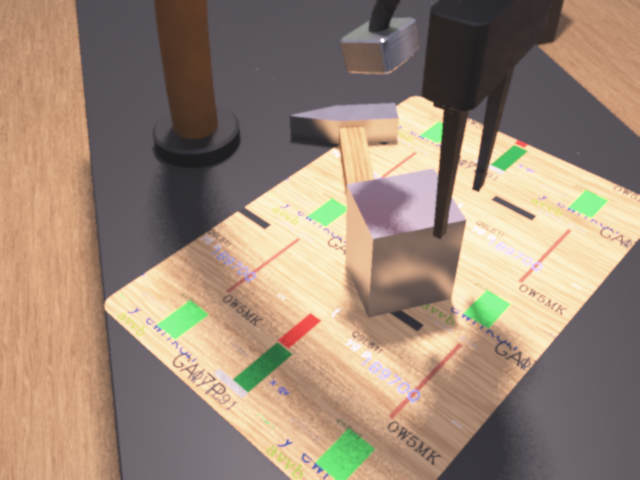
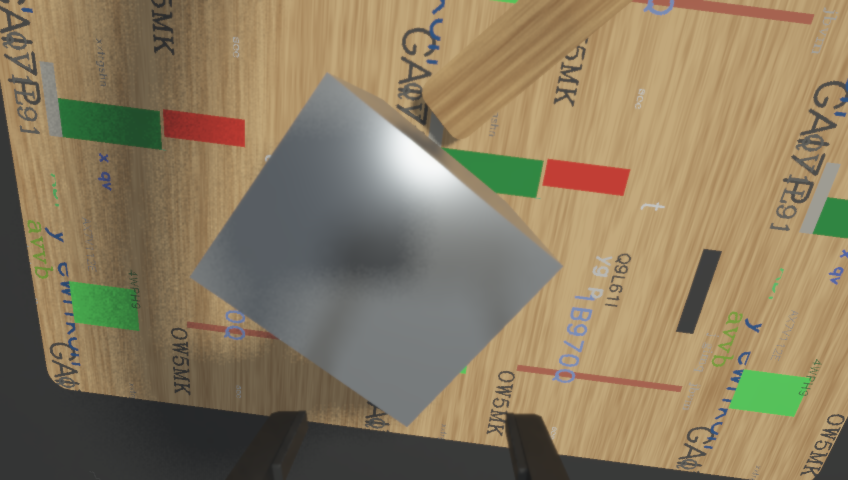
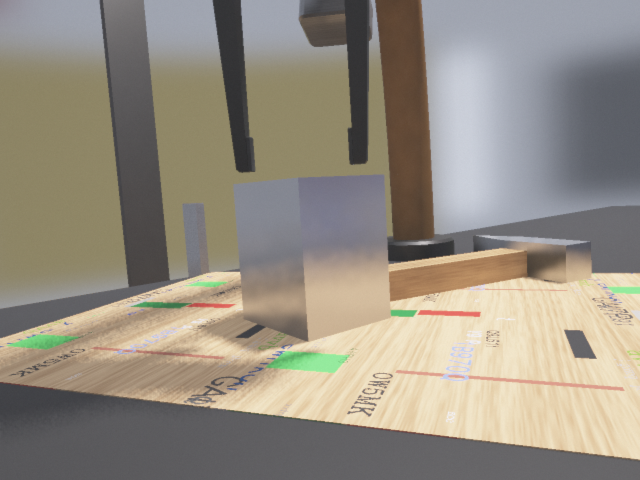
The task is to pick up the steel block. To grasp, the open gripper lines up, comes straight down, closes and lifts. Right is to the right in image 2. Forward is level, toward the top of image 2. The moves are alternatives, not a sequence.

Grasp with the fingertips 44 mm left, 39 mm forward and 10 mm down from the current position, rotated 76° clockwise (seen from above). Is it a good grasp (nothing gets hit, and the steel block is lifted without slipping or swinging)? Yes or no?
No

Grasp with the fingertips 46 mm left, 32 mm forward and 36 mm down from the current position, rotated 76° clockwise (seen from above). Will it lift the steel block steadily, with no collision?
No

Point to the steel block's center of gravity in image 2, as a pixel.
[392, 229]
